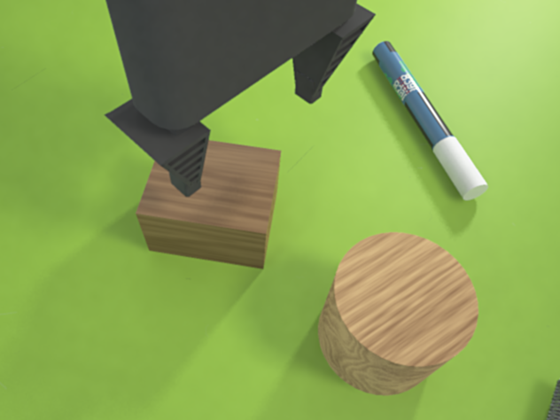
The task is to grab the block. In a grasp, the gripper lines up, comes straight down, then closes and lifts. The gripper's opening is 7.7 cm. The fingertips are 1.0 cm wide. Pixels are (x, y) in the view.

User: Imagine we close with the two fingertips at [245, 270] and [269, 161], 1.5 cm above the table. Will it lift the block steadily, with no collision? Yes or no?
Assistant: Yes
